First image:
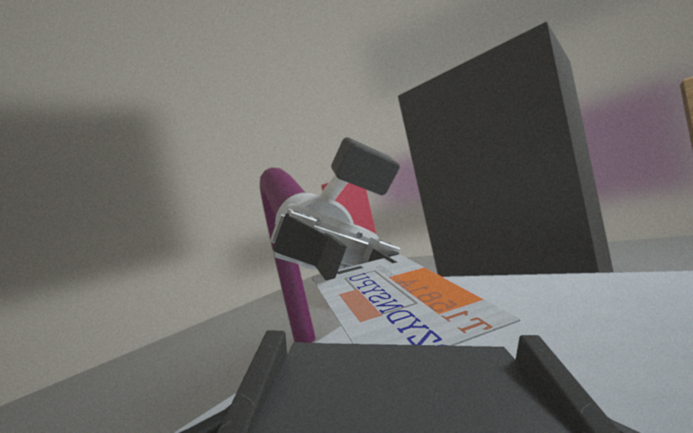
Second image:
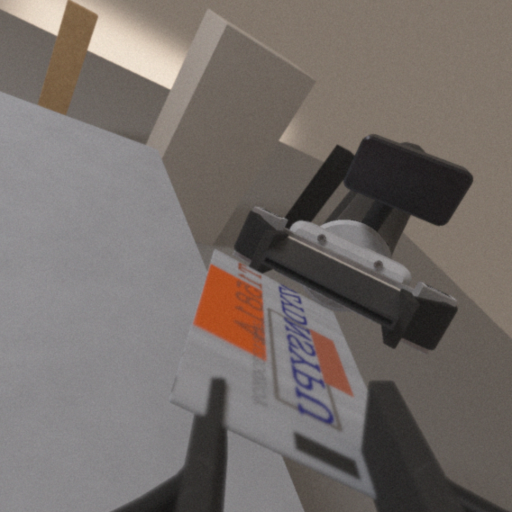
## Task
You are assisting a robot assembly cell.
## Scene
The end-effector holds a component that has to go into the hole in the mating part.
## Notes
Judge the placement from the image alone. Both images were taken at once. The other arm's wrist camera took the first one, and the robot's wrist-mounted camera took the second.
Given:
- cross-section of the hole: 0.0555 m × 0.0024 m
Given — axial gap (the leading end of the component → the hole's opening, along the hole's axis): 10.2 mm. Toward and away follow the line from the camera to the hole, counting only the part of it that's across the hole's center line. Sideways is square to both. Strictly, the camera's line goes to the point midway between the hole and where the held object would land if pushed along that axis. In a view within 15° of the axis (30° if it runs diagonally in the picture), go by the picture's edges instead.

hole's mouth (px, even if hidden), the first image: (397, 352)
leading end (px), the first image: (453, 345)
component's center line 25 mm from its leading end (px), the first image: (412, 311)
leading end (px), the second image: (274, 281)
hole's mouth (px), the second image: (325, 289)
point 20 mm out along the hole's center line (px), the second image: (314, 307)
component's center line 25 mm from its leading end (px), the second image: (278, 310)
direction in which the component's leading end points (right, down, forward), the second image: [0.05, -0.31, 0.95]
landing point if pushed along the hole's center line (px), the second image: (282, 274)
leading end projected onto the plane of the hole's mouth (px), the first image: (463, 363)
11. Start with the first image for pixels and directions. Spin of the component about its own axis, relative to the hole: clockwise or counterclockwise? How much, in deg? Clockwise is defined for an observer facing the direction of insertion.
9° clockwise
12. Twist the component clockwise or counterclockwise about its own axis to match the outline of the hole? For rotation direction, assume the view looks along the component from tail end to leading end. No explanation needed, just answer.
counterclockwise
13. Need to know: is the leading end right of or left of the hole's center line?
right
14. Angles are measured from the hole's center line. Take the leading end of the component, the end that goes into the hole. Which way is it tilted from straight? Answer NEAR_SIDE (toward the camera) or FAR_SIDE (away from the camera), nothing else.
FAR_SIDE
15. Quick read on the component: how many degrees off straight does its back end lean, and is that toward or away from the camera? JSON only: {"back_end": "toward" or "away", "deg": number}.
{"back_end": "toward", "deg": 11}
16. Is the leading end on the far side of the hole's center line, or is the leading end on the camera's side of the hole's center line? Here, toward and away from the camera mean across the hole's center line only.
far side
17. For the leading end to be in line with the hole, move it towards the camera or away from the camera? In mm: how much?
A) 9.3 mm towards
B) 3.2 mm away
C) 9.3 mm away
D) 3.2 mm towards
A
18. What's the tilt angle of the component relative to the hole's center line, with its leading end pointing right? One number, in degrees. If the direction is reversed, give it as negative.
+18
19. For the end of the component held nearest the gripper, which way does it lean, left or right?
left
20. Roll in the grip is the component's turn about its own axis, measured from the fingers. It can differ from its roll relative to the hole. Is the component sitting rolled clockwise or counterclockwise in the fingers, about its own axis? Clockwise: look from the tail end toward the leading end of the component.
clockwise
